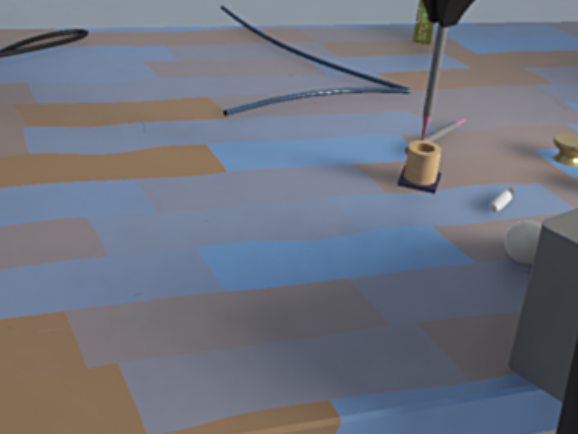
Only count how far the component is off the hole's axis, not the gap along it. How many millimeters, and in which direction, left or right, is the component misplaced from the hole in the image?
2.2 mm, left
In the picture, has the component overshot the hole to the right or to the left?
It has overshot to the left.
